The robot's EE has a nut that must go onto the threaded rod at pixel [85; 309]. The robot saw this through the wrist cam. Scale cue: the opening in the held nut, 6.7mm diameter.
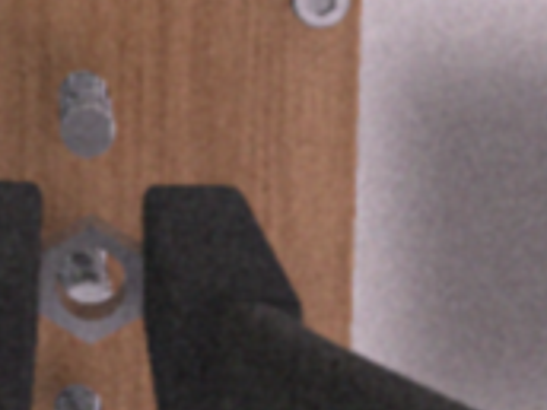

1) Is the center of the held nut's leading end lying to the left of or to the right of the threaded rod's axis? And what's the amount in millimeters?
Right, 1.0 mm
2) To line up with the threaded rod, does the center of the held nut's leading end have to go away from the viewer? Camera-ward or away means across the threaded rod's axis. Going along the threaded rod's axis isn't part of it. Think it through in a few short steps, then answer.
Leading end at [90, 268], threaded rod at [85, 309]
Gap along the axis ≈ 11.3 mm
Pushed straight on, it lands at [86, 228]
Its miss has a component of 80.8 px toward the viewer
Scale that way ≈ 9.1 px/mm
Offset = 80.8 / 9.1 = 8.9 mm
=> Yes
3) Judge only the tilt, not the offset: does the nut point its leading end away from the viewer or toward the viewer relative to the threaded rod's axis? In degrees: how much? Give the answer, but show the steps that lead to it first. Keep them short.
Leading end at [90, 268]
10 mm back along its center line: [92, 303]
If it were straight, that would be at [95, 310]
The difference has a component of 7.2 px toward the viewer
At about 10.83 px/mm, that's 7.2 / 10.83 = 0.7 mm
Its rear end leans asin(0.7 / 10) = 4° that way, so its leading end points away from the viewer
=> Away, 4 degrees
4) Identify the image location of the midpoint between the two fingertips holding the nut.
[91, 249]
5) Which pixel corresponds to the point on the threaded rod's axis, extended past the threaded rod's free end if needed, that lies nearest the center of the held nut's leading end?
[89, 356]
